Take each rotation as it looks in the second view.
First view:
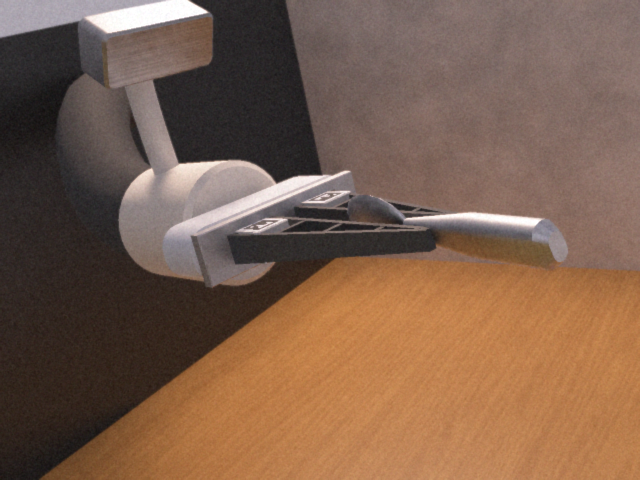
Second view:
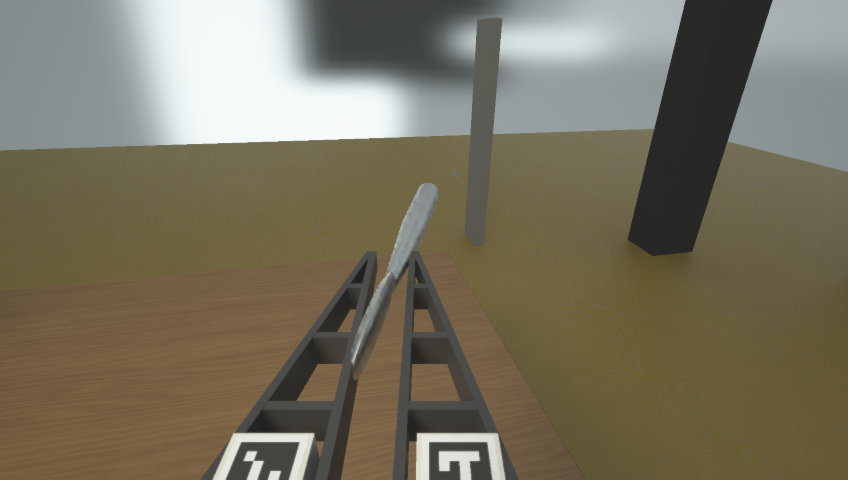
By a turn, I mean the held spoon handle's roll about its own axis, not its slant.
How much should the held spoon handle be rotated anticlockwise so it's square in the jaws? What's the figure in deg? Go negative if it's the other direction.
15
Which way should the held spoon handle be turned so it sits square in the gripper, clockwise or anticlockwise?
Anticlockwise
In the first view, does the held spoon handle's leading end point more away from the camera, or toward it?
Toward
